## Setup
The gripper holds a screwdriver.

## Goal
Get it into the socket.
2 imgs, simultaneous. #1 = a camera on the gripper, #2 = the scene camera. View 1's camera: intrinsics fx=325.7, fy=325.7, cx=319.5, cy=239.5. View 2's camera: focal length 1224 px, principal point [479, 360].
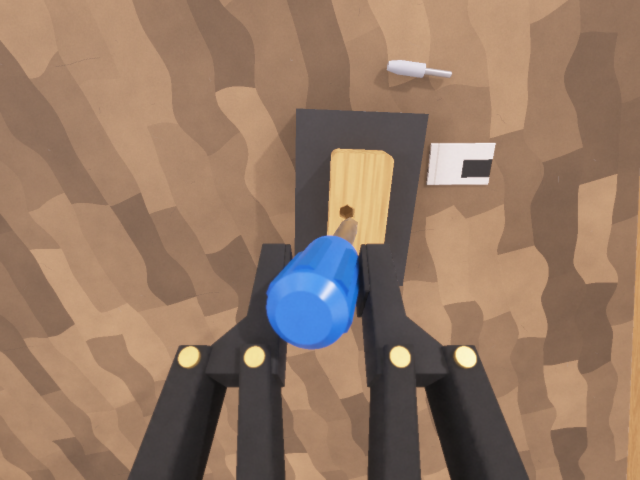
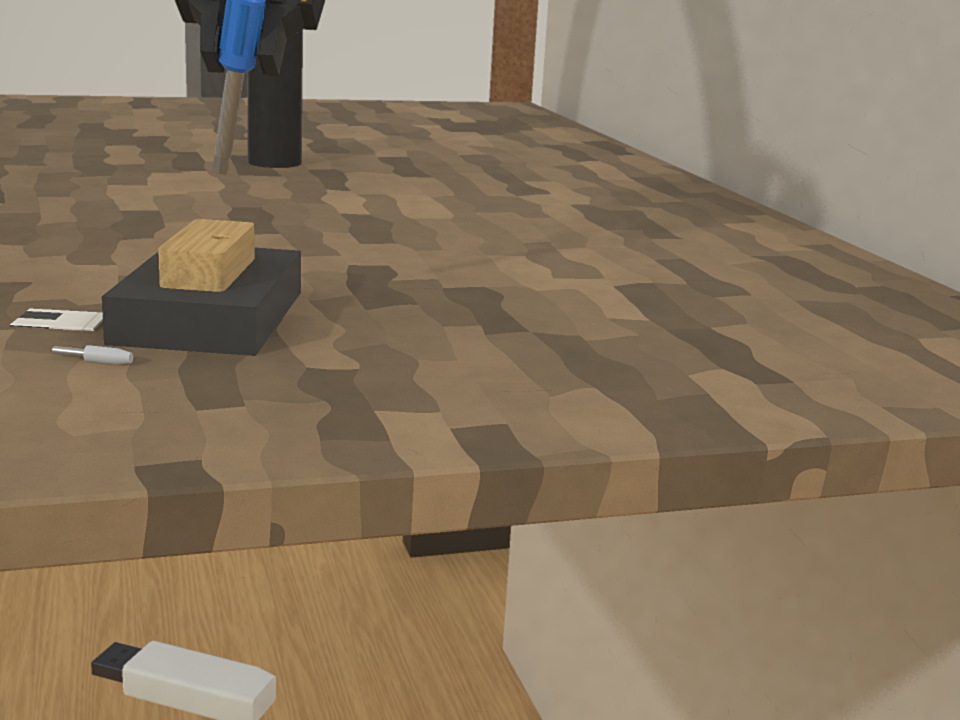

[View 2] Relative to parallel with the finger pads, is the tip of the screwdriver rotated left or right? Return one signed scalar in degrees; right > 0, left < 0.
-11

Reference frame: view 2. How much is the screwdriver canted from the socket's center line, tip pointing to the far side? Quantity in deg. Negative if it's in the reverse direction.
10

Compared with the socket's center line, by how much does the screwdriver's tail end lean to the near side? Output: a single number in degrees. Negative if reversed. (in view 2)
10

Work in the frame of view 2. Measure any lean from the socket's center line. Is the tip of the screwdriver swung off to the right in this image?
No.

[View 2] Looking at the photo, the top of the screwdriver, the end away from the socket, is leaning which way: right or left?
right

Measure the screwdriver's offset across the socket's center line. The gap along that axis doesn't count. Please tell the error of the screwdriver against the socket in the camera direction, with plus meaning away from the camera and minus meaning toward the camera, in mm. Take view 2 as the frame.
-4.9 mm

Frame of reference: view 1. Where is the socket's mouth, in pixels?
[346, 213]

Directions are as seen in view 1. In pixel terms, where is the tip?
[349, 226]

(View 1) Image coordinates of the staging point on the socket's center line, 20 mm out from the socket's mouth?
[349, 223]

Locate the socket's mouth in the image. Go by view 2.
[220, 236]

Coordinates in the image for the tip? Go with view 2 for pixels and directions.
[220, 172]

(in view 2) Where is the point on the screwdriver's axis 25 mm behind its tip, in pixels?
[226, 128]

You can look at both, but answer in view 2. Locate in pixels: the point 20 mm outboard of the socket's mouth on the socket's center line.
[220, 201]

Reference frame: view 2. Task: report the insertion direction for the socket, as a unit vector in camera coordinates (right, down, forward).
[-0.05, 0.94, 0.33]

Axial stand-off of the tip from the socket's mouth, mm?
36.7 mm

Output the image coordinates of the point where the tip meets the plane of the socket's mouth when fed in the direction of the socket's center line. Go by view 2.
[221, 239]

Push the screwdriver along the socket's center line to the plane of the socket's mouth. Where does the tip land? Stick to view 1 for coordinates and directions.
[344, 205]
